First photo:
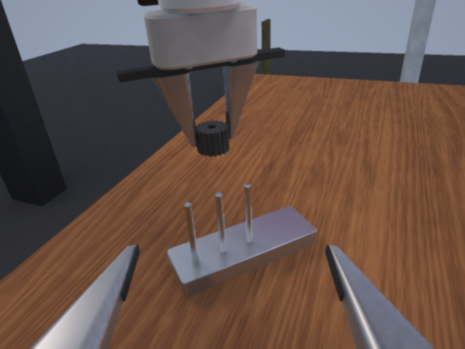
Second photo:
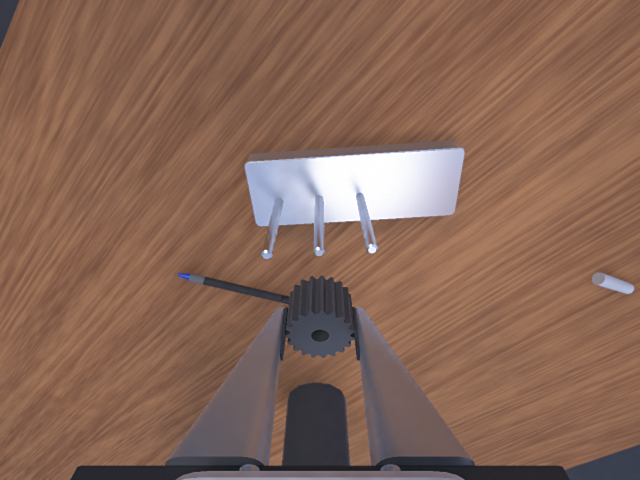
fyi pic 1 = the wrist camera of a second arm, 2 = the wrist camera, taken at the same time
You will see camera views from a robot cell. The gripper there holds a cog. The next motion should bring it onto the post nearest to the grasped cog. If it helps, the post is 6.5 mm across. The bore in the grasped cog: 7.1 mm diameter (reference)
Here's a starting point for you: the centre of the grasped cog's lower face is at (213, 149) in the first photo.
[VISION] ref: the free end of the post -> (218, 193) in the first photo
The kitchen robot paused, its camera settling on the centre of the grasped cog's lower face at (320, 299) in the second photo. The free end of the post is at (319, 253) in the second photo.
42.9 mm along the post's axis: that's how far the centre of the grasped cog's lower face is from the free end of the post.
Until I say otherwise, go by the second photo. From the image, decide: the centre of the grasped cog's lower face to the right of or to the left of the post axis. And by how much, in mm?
right, 1 mm
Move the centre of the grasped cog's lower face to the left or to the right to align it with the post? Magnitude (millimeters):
left, 1 mm
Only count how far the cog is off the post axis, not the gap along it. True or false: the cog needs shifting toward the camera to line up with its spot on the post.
False
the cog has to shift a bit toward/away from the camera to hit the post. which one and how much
away, 5 mm
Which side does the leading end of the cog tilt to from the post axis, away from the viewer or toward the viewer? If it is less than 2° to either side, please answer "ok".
ok
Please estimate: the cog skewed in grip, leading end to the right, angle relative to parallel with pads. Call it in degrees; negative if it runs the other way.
0
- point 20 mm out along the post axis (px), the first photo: (216, 174)
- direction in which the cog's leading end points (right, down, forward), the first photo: [0.05, 0.85, 0.52]
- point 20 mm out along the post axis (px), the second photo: (319, 275)
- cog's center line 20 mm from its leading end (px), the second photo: (320, 334)
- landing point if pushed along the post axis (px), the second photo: (320, 245)
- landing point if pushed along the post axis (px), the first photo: (217, 190)
